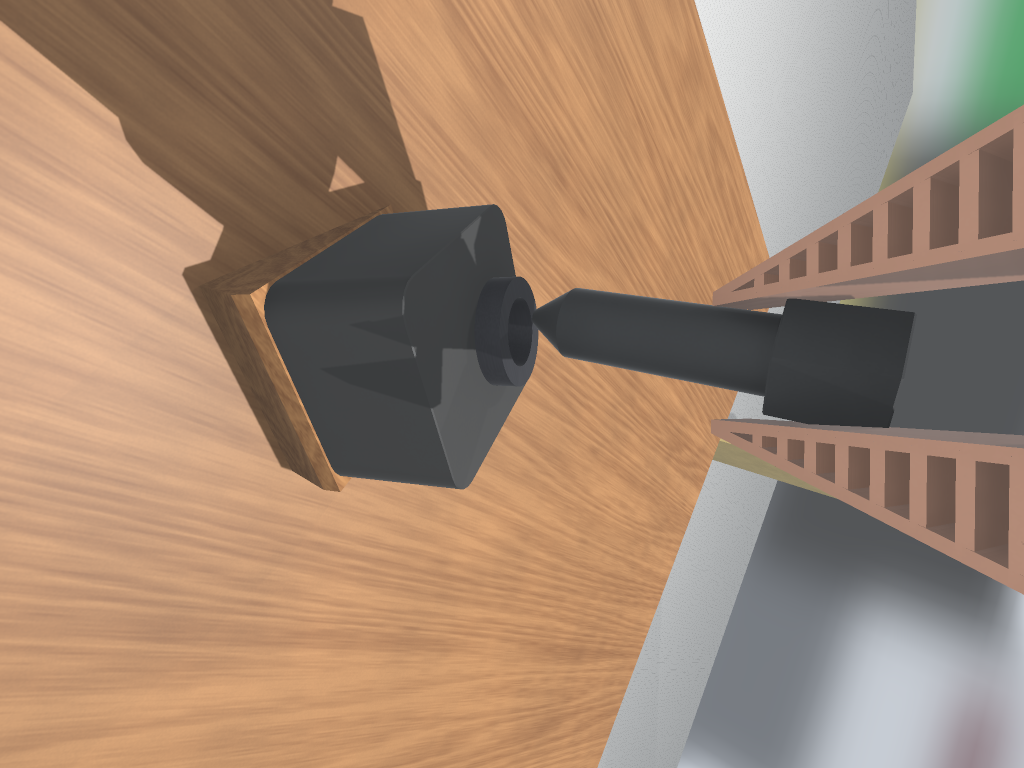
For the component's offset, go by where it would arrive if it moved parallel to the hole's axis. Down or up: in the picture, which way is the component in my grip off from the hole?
up
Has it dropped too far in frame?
No
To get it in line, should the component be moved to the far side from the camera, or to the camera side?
To the camera side, 2.2 mm.
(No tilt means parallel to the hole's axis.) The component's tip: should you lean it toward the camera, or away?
toward
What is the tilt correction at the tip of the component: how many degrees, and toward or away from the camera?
9.7° toward the camera
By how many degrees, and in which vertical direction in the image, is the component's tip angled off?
8.8° up
